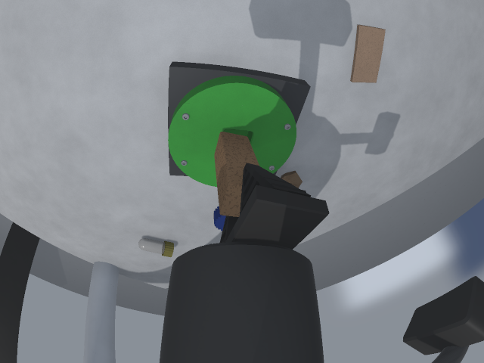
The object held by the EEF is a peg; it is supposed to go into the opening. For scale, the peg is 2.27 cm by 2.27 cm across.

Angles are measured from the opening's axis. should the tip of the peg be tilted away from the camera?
no

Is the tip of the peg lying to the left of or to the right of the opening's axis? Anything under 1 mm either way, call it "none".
left

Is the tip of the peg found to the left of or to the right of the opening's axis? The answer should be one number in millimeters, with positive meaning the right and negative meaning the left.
-5.0

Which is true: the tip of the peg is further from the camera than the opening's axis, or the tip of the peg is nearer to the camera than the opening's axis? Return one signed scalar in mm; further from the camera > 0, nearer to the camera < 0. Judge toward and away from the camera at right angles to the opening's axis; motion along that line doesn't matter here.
-3.6

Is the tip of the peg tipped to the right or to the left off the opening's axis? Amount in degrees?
3° left

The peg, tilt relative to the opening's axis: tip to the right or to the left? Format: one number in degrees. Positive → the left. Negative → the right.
3

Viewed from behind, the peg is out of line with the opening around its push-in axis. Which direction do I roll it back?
Counterclockwise

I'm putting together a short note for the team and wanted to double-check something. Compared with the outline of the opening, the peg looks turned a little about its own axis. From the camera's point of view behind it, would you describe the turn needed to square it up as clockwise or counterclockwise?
Counterclockwise

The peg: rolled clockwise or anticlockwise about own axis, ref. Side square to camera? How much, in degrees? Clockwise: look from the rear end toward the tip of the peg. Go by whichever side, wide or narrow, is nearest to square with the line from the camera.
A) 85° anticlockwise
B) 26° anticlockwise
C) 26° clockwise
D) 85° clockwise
C
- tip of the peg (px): (231, 146)
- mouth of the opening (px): (236, 142)
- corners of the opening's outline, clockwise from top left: (224, 129), (253, 132), (247, 154), (220, 152)
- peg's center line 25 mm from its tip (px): (234, 163)
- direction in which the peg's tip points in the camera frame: [-0.15, -0.59, 0.79]
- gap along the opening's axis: 9.0 mm
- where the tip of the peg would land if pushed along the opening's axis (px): (230, 140)
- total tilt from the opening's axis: 11°
